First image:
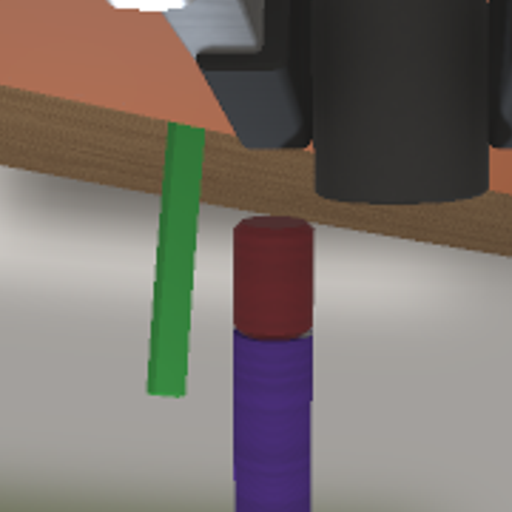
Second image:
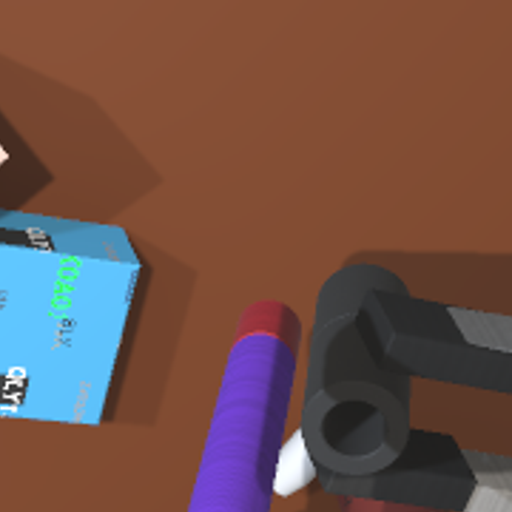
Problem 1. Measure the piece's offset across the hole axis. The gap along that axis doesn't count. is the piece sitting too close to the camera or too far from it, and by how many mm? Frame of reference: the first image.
too far from the camera, 21.7 mm
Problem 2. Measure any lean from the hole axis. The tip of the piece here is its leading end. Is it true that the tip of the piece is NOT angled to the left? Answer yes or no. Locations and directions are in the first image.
yes
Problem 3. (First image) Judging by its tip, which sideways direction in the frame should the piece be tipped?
Left
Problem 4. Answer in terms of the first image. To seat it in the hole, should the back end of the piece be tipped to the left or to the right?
right
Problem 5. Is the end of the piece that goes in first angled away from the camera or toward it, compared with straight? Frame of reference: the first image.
toward
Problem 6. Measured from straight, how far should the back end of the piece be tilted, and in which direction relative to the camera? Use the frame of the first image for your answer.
2°, toward the camera
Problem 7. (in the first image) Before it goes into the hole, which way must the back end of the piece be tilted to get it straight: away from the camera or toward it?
The back end must be tilted 2° toward the camera.
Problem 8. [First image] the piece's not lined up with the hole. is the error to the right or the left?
to the left
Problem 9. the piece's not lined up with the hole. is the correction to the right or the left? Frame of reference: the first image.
to the right
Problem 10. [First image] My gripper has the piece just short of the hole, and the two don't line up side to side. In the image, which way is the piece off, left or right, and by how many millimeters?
Left, 15.2 mm
